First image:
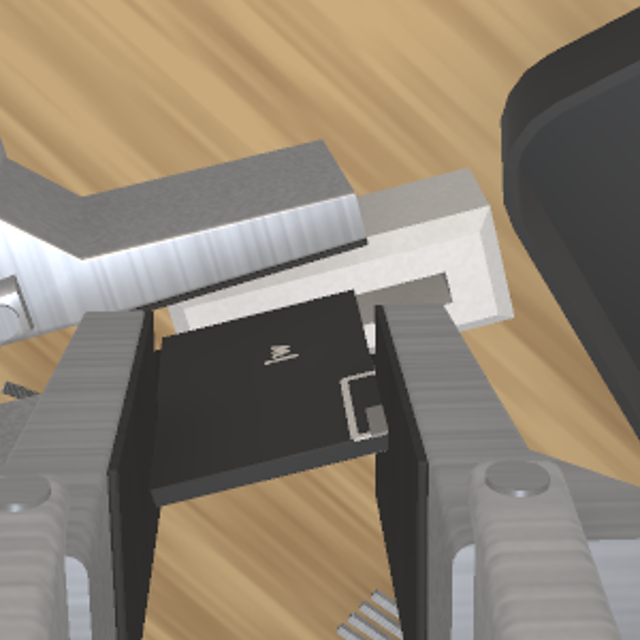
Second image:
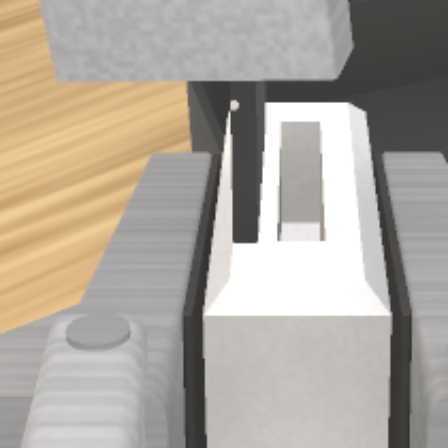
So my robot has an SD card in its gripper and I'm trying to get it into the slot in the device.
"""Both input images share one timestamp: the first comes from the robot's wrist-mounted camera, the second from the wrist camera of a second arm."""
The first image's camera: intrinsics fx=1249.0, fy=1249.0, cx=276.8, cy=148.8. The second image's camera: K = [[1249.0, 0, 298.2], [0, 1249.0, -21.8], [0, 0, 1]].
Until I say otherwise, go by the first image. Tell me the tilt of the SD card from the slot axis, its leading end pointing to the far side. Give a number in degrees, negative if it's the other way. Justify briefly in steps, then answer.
If it were straight, the SD card would be seen about 27° from end-on
It's seen about 27° from end-on
Its tail end leans 27 - 27 = 0°
Final answer: 0

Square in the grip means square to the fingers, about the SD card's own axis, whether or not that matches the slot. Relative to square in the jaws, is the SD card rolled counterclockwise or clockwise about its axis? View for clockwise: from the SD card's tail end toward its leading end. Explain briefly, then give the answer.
Across its leading end, its midline runs from x=164, y=344 to x=355, y=295
Square in the fingers, that would run from x=160, y=324 to x=358, y=316
So it's rolled about 13° counterclockwise
Final answer: counterclockwise

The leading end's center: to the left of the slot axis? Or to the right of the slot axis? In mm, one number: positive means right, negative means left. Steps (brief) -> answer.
Leading end at x=259, y=320, slot at x=347, y=313
Gap along the axis ≈ 5.1 mm
Pushed straight in, it lands at x=258, y=301
Its miss has a component of 86.7 px left
Scale that way ≈ 7.96 px/mm
Offset = 86.7 / 7.96 = 10.9 mm
Final answer: -10.9

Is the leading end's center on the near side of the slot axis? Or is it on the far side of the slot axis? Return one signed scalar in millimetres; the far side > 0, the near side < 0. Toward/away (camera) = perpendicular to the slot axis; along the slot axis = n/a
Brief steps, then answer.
The first image: leading end at x=259, y=320, slot at x=347, y=313
The second image: leading end at x=251, y=178, slot at x=300, y=175
Let g be the gap along the axis, d the offset away from the first image's camera, and s the offset to the right in the first image
s ≈ -10.9 mm
In the first image it looks -1.4 mm out along the axis: 0.46 g + 0.89 d + 0.07 s = -1.4
In the second image it looks -0.3 mm out along the axis: 0.89 g - 0.05 d + 0.45 s = -0.3
Solving: g = 5.0 mm, d = -3.3 mm
Final answer: -3.3

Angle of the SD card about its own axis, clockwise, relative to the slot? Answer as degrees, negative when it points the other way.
0
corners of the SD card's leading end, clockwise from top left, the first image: x=162, y=336, x=353, y=288, x=357, y=303, x=166, y=351
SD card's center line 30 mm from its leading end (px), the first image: x=270, y=459
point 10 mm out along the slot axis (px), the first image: x=356, y=351
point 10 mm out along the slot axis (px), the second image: x=300, y=85
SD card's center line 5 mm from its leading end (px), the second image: x=250, y=129
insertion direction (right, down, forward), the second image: [0.00, 0.95, 0.31]
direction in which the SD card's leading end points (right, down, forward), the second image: [0.00, 0.95, 0.31]
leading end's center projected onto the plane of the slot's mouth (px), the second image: x=251, y=226

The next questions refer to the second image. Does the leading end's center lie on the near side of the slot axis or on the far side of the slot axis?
near side
